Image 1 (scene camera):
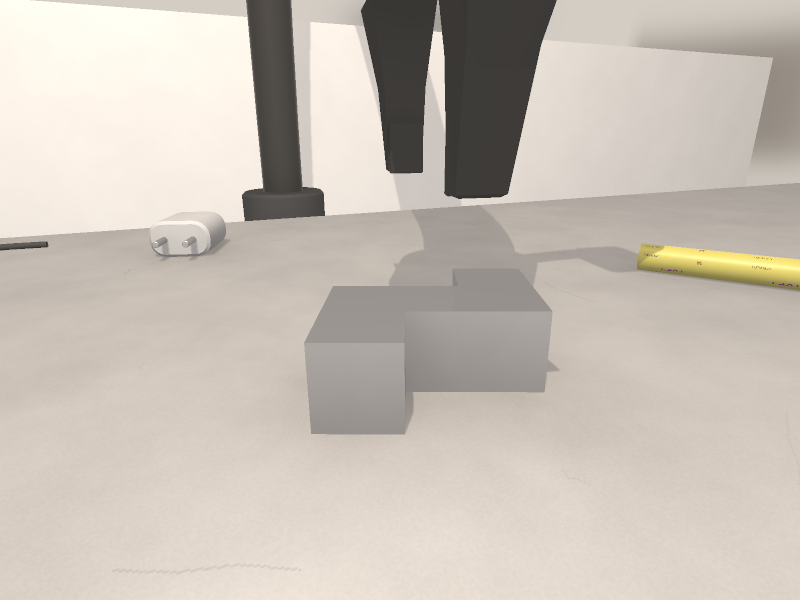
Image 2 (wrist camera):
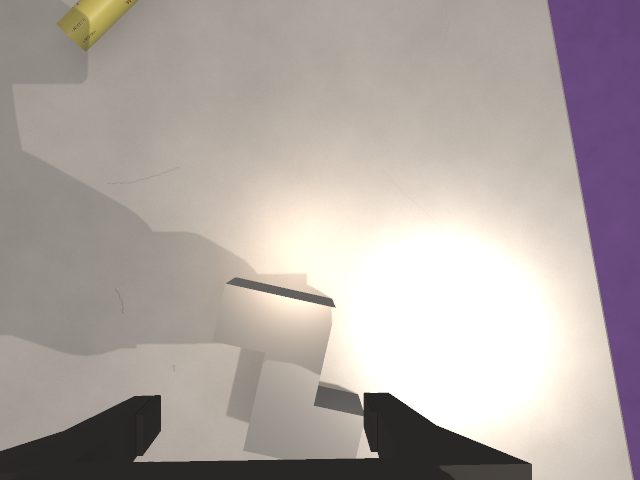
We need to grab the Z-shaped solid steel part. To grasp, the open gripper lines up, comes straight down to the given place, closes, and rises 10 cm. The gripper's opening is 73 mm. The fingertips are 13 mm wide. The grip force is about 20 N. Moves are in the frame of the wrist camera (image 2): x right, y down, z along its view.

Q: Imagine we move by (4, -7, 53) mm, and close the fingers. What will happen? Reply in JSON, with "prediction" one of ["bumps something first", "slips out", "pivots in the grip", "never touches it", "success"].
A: {"prediction": "success"}
